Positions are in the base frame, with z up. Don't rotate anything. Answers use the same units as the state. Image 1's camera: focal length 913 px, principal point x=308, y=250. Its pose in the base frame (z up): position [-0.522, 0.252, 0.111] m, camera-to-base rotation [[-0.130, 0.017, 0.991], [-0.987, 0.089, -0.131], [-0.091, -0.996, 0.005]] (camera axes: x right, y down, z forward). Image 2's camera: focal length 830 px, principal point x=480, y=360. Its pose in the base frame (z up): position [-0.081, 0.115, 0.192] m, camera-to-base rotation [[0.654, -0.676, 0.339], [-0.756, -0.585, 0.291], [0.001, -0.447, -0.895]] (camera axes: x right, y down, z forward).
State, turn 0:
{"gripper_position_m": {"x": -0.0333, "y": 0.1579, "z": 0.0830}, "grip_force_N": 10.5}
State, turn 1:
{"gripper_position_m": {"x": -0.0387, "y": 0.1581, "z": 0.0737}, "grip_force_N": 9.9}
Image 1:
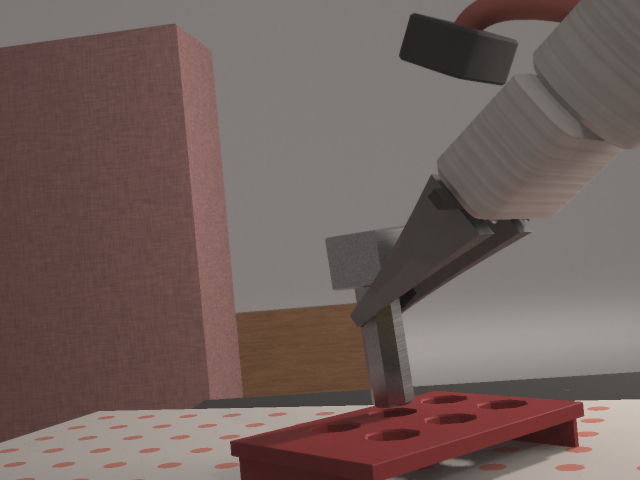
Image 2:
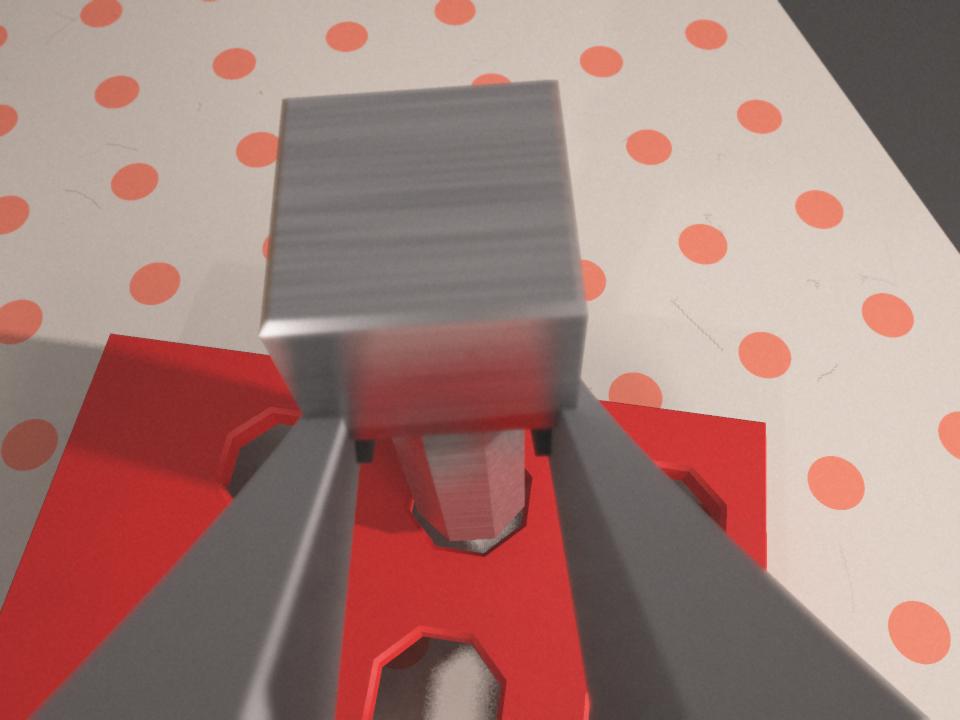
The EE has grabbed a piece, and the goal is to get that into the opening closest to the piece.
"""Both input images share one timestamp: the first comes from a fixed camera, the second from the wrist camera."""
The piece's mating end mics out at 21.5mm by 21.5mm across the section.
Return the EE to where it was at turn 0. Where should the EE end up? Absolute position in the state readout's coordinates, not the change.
{"x": -0.0333, "y": 0.1579, "z": 0.0830}
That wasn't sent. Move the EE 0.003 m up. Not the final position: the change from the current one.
{"x": 0.0000, "y": 0.0000, "z": 0.0030}
